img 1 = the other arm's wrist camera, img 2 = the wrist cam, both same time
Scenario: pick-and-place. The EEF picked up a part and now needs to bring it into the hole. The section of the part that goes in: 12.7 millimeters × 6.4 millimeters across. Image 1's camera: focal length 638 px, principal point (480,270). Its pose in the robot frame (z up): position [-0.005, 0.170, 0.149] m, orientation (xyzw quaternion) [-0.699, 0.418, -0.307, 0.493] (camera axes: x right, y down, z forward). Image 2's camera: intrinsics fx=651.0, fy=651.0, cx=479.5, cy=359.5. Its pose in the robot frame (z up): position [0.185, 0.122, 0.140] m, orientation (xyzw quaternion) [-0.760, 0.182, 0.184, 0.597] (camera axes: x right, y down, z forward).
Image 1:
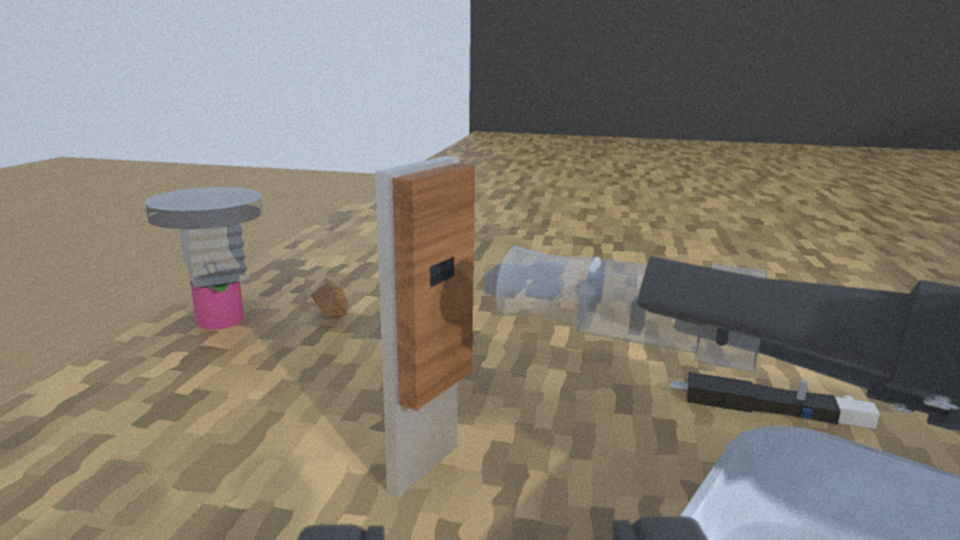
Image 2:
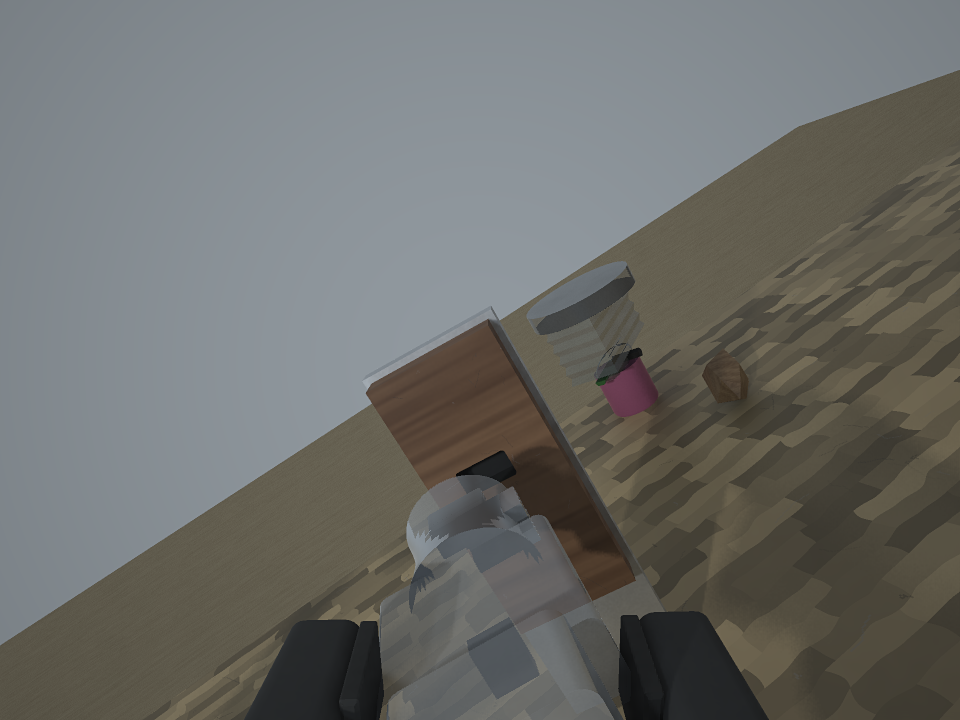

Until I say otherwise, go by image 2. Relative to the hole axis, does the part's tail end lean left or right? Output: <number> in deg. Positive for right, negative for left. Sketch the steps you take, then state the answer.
Tip at (460,513)
50 mm back along its center line: (495,661)
If it were straight, that would be at (442,690)
The difference has a component of 51.5 px right
At about 7.25 px/mm, that's 51.5 / 7.25 = 7.1 mm
Its tail end leans asin(7.1 / 50) = 8° that way, so its tip points left
=> 8

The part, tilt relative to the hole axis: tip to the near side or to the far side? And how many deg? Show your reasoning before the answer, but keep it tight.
Tip at (460,513)
50 mm back along its center line: (495,661)
If it were straight, that would be at (442,690)
The difference has a component of 28.4 px to the near side
At about 6.05 px/mm, that's 28.4 / 6.05 = 4.7 mm
Its tail end leans asin(4.7 / 50) = 5° that way, so its tip points to the far side
=> Far side, 5°

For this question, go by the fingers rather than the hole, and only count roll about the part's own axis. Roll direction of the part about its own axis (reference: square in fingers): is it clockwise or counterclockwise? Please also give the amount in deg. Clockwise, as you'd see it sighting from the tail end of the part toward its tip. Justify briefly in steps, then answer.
Across its tip, its midline runs from (435,526) to (484,499)
Square in the fingers, that would run from (431,515) to (488,510)
So it's rolled about 26° counterclockwise
=> Counterclockwise, 26°

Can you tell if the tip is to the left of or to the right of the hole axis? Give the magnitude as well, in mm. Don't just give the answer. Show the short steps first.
Tip at (460,513), hole at (486,473)
Gap along the axis ≈ 21.4 mm
Pushed straight in, it lands at (464,470)
Its miss has a component of 21.9 px left
Scale that way ≈ 4.1 px/mm
Offset = 21.9 / 4.1 = 5.3 mm
=> Left, 5.3 mm

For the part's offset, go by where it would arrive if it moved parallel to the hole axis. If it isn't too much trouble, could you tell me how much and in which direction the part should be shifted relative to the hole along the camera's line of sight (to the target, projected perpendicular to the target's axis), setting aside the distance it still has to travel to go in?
0.7 mm away from the camera

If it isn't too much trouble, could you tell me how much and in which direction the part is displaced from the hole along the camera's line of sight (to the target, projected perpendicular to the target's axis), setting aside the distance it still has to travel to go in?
0.7 mm toward the camera
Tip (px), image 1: (492,277)
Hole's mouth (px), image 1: (442,271)
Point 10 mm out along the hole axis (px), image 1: (468,277)
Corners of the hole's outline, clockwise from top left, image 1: (429,266), (454,255), (454,276), (429,288)
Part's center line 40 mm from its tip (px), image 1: (625,298)
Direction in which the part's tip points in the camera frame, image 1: [-0.92, -0.14, 0.36]
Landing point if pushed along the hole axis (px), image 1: (434,264)

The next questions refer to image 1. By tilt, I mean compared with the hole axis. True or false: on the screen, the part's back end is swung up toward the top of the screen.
True

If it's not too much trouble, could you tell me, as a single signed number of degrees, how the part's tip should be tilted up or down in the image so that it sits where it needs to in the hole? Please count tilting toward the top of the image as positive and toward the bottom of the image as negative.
+4°

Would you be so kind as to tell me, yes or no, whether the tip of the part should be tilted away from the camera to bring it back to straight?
Yes

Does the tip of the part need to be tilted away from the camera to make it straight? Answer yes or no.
yes
